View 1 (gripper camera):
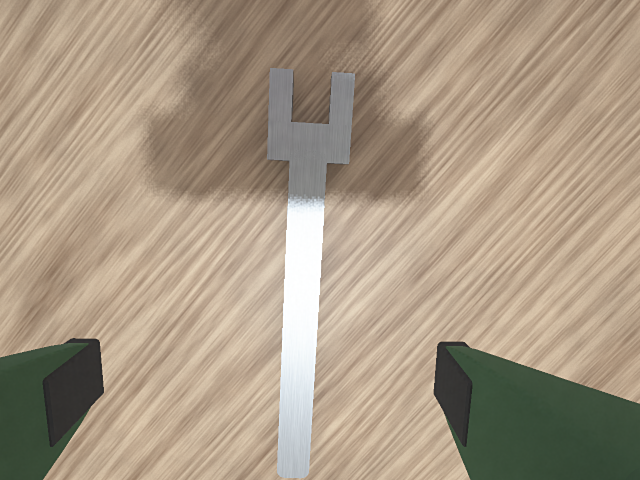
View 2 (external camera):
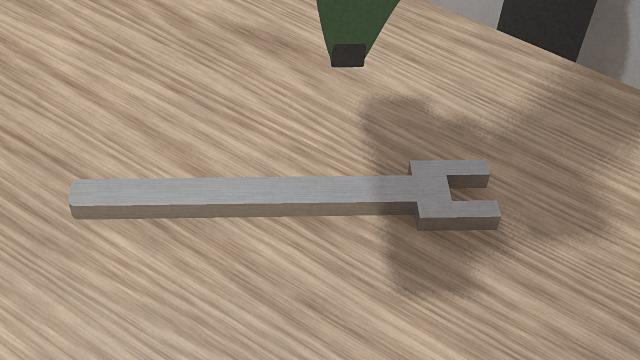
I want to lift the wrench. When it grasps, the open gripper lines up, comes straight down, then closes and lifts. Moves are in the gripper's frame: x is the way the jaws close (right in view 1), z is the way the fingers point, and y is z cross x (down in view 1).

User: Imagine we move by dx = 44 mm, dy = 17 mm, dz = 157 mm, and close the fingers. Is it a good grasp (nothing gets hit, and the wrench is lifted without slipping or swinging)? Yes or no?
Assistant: No
